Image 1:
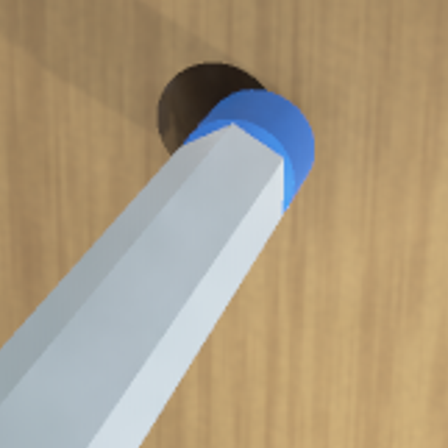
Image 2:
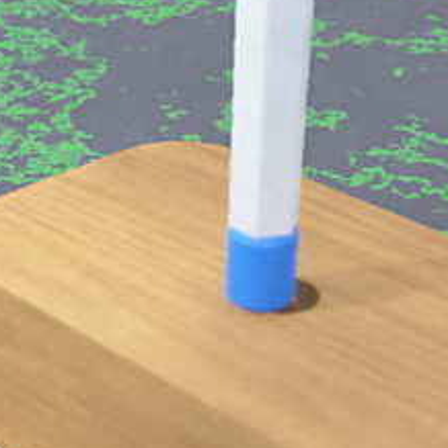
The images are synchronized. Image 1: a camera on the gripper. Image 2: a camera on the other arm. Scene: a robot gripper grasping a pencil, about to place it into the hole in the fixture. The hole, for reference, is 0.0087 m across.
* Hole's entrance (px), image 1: [218, 123]
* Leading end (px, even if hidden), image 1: [262, 140]
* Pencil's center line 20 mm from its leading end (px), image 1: [194, 231]
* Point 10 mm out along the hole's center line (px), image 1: [186, 165]
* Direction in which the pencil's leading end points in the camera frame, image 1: [0.02, -0.42, 0.91]
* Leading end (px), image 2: [259, 300]
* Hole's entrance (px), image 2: [283, 294]
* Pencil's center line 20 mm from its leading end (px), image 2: [268, 132]
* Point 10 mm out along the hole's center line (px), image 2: [286, 215]
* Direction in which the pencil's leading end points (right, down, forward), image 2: [-0.04, 0.80, 0.60]
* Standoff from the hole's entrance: 0.2 mm
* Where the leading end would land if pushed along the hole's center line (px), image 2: [259, 301]
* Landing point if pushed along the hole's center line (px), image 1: [262, 139]

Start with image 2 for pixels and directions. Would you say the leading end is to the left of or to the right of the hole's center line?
Left

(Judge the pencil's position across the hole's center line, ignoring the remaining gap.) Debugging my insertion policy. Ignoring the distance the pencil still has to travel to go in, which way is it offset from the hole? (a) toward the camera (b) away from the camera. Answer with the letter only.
a

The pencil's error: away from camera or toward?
Toward the camera.

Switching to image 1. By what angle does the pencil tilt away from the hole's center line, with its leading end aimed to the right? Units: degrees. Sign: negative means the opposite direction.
1

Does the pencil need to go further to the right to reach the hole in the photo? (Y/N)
N
